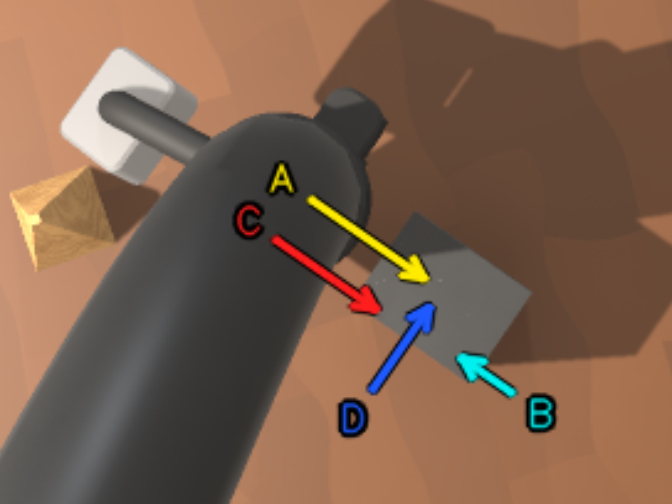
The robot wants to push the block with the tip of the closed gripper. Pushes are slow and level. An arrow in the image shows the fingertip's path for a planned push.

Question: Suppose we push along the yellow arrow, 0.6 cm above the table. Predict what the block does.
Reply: It slides along with almost no turn.
